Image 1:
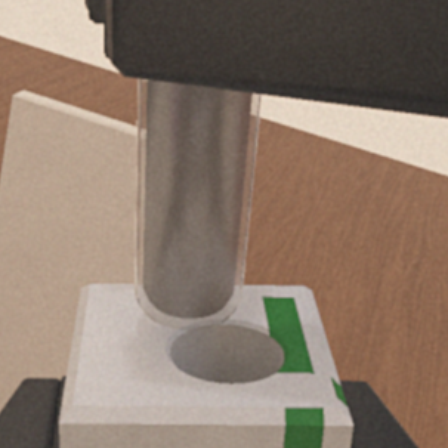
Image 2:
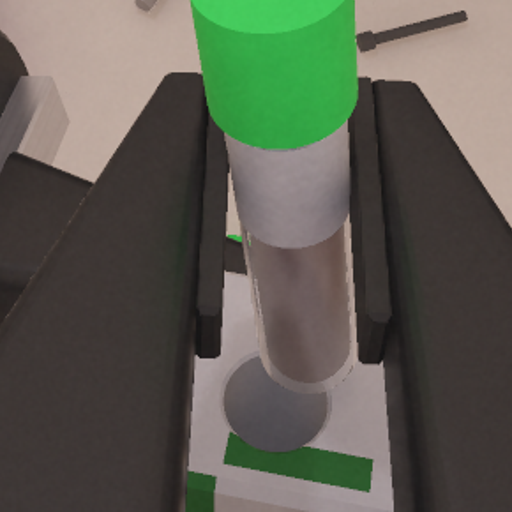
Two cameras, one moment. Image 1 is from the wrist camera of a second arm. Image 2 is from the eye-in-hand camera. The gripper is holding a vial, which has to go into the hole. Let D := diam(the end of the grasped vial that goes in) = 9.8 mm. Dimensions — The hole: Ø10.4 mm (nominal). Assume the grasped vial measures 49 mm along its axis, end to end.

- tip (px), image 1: (187, 301)
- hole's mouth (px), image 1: (227, 349)
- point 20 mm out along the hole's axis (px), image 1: (238, 138)
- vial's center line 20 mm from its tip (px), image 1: (199, 96)
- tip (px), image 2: (309, 352)
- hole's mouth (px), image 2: (275, 399)
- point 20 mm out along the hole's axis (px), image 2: (286, 281)
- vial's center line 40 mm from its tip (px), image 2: (279, 66)
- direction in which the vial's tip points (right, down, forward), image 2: [0.09, 0.76, 0.64]
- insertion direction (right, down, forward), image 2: [-0.03, 0.76, 0.65]
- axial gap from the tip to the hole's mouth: 4 mm
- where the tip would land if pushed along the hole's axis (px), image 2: (307, 371)
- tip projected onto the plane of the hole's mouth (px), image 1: (186, 334)
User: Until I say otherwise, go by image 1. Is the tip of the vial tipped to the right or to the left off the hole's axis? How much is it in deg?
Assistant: left, 1°
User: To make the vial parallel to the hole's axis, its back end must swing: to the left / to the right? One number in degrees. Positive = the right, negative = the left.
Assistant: -1
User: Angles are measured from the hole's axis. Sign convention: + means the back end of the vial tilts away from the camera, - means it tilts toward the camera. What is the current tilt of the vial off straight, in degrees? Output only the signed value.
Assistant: -7
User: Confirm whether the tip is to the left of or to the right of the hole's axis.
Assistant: left
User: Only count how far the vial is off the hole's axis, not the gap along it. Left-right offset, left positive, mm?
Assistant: 4 mm
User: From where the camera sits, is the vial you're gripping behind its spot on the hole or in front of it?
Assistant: Behind
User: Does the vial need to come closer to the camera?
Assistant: Yes.
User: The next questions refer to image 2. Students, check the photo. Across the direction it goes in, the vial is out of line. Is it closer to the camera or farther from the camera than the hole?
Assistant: Farther
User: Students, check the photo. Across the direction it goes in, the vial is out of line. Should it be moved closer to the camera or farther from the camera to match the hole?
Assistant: Closer
